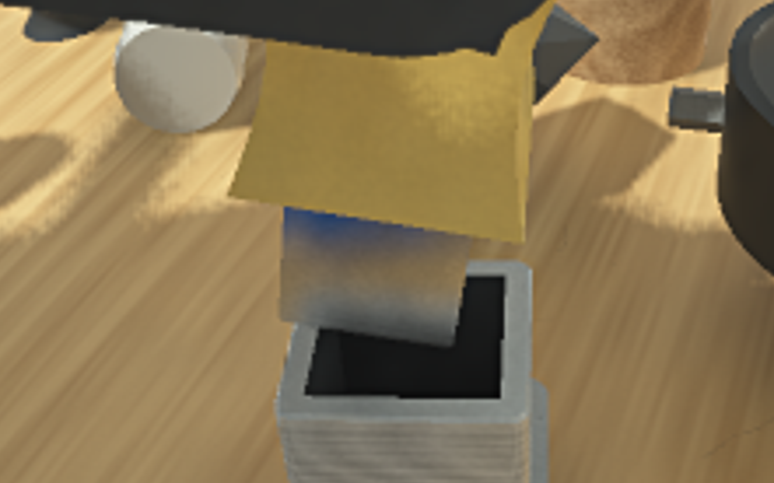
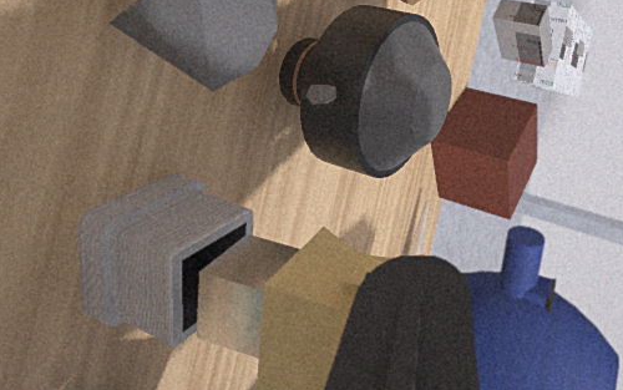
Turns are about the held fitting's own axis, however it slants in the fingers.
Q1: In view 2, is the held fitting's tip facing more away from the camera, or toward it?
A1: away
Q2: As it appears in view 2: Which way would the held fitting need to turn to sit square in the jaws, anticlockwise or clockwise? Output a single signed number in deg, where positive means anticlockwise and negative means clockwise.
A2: +17
